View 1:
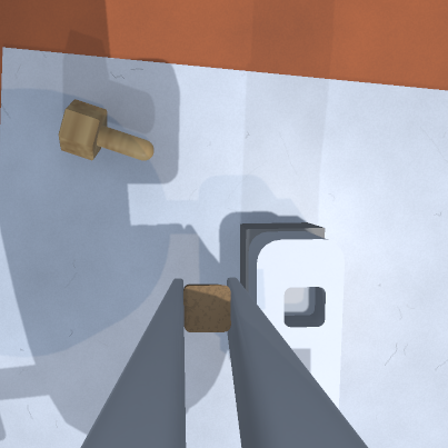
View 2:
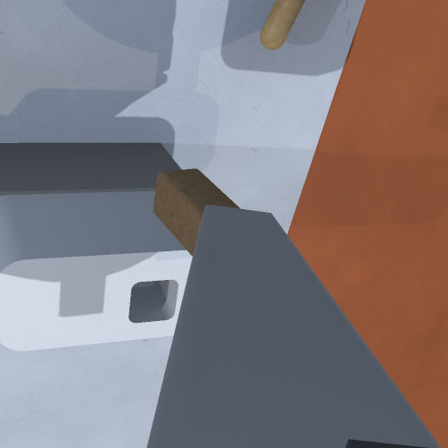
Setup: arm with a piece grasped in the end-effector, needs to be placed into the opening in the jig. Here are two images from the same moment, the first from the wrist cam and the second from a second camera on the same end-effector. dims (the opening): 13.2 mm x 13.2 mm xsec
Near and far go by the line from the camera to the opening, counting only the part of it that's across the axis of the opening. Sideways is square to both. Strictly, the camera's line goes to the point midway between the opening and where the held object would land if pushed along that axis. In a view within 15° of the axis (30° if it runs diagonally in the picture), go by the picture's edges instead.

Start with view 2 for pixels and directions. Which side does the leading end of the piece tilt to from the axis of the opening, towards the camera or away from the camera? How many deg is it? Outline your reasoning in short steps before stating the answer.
If it were straight, the piece would be seen about 31° from end-on
It's seen about 39° from end-on
Its rear end leans 39 - 31 = 8° away from the camera, so its leading end points towards the camera
Answer: 8° towards

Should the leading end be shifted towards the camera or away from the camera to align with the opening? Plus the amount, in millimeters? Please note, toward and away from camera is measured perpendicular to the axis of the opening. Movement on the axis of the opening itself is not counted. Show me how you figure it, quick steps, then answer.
View 2: leading end at (176, 191), opening at (153, 301)
View 1: leading end at (202, 302), opening at (304, 307)
Let g be the gap along the axis, d the offset away from view 2's camera, and s the offset to the right in view 2
s ≈ 19.7 mm
In view 2 it looks -21.4 mm out along the axis: 0.62 g + 0.79 d - 0.07 s = -21.4
In view 1 it looks -24.0 mm across the axis (right is positive): 0.99 d + 0.12 s = -24.0
Solving: g = 1.6 mm, d = -26.6 mm
Answer: 26.6 mm away

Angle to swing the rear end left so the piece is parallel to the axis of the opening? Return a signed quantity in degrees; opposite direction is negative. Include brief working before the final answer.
Leading end at (176, 191)
10 mm back along its center line: (195, 210)
If it were straight, that would be at (189, 209)
The difference has a component of 4.4 px right
At about 4.24 px/mm, that's 4.4 / 4.24 = 1.0 mm
Its rear end leans asin(1.0 / 10) = 6° that way, so its leading end points left
Answer: 6
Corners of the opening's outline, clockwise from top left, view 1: (284, 287), (326, 286), (324, 326), (283, 327)
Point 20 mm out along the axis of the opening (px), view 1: (316, 321)
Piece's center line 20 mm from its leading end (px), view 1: (204, 305)
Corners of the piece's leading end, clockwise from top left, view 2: (157, 171), (201, 167), (194, 210), (152, 215)
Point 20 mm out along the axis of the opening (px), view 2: (176, 346)
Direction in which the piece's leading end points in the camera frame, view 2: [-0.47, -0.52, 0.72]
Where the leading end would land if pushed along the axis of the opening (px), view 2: (175, 189)
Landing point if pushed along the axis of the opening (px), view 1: (202, 301)

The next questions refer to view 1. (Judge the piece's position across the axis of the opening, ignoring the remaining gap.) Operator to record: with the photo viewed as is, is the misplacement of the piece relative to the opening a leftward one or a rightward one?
Leftward

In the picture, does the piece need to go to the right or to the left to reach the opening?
It needs to go to the right.
